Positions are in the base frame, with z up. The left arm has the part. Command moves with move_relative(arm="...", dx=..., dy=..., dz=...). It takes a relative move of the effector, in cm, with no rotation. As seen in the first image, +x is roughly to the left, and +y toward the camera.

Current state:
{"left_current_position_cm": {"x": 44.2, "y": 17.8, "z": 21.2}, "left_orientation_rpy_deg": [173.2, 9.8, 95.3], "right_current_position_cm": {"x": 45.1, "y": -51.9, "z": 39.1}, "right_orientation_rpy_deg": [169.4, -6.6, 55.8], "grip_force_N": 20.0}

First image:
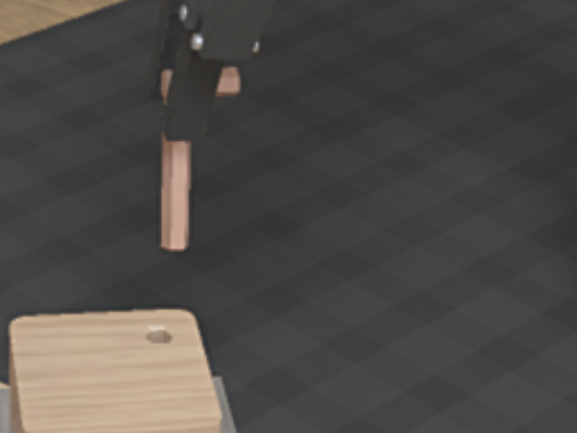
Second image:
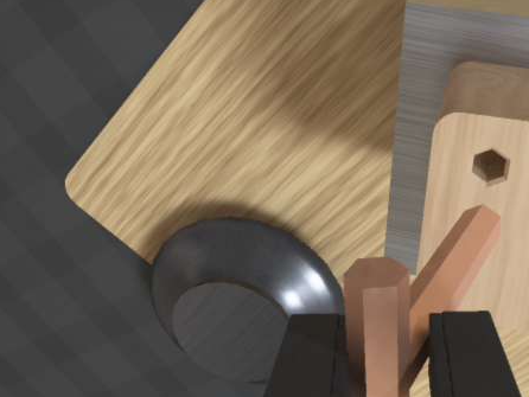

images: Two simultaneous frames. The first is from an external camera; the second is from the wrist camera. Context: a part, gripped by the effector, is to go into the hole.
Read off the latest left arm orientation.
[173.2, 9.8, 95.3]
